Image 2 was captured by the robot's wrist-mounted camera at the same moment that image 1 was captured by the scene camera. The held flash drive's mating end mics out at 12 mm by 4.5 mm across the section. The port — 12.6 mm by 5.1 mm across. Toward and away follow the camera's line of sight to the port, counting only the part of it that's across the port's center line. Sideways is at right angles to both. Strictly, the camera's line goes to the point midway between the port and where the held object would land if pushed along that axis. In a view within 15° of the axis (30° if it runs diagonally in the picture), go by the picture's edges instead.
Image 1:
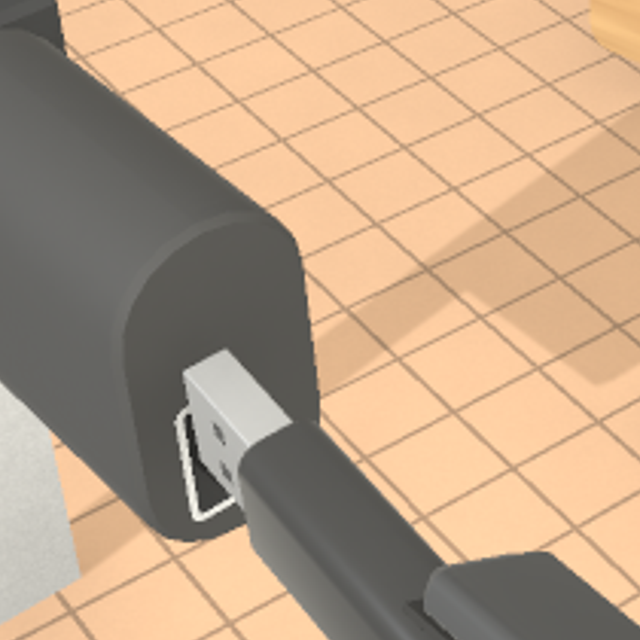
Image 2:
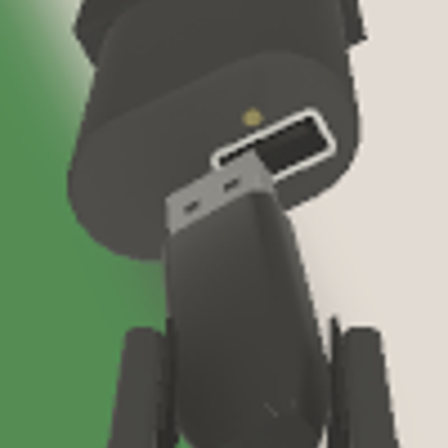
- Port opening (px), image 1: (214, 453)
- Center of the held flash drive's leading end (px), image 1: (212, 403)
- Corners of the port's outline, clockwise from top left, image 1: (182, 416), (229, 389), (245, 488), (199, 515)
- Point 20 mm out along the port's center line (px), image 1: (341, 568)
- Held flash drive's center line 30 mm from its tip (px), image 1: (396, 613)
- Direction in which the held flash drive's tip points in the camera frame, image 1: [-0.65, -0.48, 0.59]
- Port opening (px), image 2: (273, 153)
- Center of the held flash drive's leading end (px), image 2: (218, 186)
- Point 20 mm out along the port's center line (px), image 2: (276, 235)
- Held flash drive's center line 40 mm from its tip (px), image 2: (252, 387)
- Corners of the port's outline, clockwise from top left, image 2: (216, 158), (311, 113), (331, 148), (236, 192)
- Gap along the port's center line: 1.6 mm
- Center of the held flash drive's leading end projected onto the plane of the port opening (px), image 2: (218, 180)
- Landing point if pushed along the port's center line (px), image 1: (202, 395)
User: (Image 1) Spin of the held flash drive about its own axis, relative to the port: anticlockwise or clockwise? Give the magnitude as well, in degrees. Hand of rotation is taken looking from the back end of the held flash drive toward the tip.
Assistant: Anticlockwise, 3 deg
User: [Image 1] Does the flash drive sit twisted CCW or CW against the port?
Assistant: It sits twisted 3° CCW.
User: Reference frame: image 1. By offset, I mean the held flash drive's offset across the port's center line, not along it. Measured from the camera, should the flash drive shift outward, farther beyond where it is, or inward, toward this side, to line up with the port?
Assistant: Outward
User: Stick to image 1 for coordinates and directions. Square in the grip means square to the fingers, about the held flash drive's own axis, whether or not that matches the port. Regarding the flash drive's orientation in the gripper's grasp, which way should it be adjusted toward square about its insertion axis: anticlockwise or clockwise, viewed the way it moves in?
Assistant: Clockwise
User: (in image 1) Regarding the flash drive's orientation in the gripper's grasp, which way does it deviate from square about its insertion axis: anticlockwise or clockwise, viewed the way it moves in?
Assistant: Anticlockwise
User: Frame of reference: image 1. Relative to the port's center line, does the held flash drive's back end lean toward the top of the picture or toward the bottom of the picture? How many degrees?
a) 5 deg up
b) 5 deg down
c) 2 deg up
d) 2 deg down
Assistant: b
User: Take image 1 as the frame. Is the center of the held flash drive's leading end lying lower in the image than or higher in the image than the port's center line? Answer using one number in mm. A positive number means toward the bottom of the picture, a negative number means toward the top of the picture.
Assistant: -3.1
